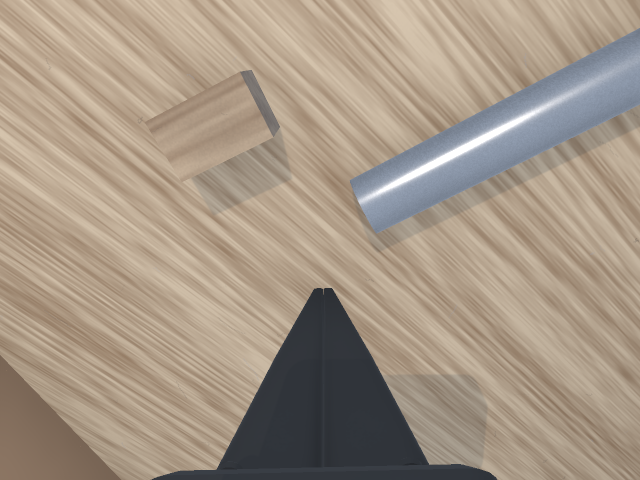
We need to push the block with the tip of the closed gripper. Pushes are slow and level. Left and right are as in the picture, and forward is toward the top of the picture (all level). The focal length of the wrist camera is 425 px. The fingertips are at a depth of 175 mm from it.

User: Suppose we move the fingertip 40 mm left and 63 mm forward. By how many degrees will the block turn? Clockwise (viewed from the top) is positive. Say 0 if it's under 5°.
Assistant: 27

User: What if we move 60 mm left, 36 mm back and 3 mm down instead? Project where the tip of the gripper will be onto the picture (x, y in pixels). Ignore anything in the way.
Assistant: (190, 364)
